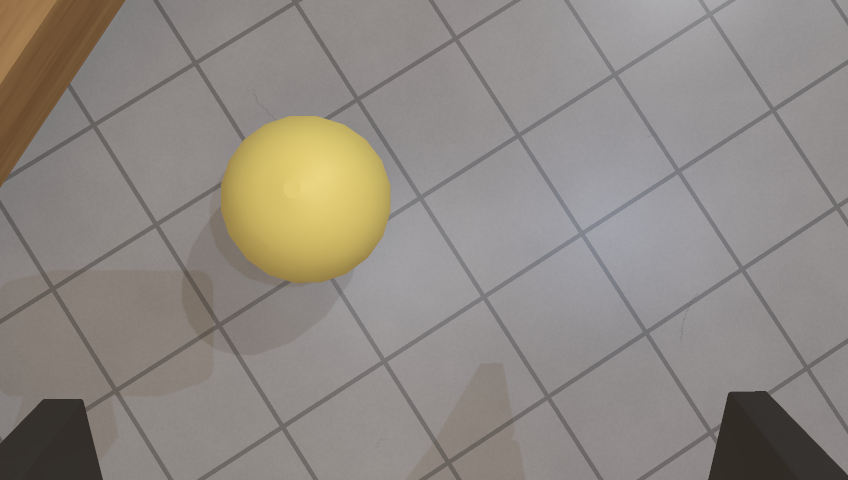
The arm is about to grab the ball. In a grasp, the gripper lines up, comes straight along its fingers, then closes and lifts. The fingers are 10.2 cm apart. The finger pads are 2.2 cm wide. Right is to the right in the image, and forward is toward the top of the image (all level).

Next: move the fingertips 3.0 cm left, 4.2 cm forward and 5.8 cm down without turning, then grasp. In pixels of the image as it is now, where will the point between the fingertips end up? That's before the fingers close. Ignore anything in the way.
(294, 224)

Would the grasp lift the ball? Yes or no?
Yes

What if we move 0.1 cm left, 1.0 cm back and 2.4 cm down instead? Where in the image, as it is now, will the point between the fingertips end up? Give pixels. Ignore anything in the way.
(405, 462)

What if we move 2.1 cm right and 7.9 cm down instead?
(479, 370)

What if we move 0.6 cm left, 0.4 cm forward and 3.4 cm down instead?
(382, 387)

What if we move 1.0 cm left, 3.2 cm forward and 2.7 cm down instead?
(364, 258)

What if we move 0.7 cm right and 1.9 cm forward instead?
(451, 333)

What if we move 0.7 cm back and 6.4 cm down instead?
(409, 406)
